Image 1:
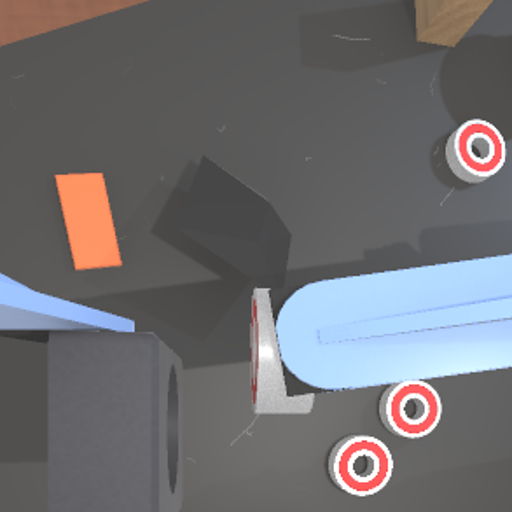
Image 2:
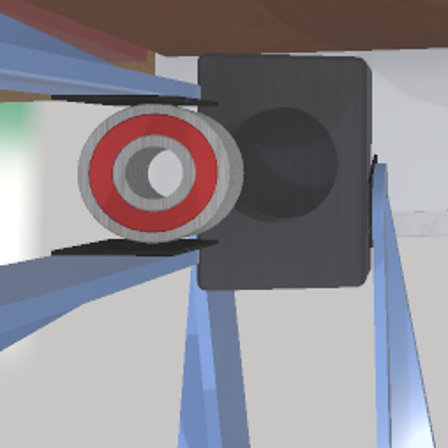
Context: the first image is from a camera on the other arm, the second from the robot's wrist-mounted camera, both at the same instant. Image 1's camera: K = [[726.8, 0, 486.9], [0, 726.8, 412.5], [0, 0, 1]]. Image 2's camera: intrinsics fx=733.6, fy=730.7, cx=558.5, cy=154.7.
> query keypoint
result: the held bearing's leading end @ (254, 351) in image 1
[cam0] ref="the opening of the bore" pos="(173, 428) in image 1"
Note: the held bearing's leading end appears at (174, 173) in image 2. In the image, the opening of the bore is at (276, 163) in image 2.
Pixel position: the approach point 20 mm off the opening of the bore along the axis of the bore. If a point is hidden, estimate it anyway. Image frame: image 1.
(270, 428)

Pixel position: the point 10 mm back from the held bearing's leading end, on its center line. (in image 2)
(157, 173)

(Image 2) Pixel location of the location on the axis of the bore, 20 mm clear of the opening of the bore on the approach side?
(256, 165)

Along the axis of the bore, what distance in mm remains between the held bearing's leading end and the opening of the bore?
17 mm

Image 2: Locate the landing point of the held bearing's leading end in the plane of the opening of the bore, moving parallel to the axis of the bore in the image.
(198, 170)

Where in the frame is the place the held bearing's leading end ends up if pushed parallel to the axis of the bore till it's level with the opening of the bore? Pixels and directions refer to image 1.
(172, 348)

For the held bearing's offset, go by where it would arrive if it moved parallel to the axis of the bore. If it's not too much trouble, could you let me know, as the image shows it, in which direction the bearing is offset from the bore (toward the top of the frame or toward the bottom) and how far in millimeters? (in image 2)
Toward the bottom of the frame, 2 mm

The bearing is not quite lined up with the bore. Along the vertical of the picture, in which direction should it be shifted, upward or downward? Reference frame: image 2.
Upward

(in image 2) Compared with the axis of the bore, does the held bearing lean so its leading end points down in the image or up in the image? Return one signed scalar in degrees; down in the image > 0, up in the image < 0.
2

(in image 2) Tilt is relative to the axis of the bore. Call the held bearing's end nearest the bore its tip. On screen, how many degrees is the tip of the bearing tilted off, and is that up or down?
2°, down
